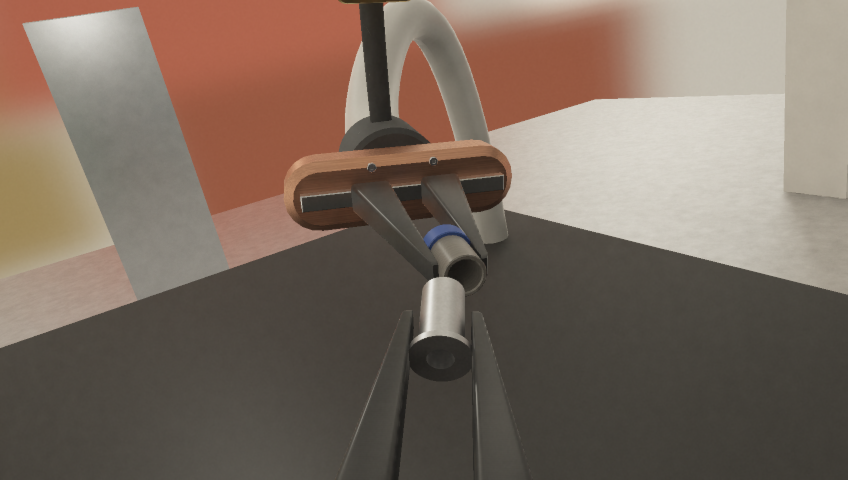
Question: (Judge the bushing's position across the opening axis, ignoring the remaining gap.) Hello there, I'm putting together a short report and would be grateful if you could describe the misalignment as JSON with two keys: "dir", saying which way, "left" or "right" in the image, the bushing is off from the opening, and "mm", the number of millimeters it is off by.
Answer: {"dir": "left", "mm": 16.4}
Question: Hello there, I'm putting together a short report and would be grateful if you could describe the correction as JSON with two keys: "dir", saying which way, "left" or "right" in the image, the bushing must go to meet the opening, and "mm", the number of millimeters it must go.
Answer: {"dir": "right", "mm": 16.4}
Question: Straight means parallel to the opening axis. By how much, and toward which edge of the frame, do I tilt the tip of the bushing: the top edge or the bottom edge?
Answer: 14° toward the bottom edge
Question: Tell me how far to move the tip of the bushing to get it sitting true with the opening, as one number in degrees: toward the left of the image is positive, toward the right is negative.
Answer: 16°
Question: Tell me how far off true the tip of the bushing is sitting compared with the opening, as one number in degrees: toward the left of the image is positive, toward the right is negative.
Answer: -16°
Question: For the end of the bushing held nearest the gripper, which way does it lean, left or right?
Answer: left
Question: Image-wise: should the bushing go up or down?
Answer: Down
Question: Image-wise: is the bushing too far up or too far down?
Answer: Too far up
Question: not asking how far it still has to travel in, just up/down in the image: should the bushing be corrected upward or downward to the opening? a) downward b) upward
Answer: a
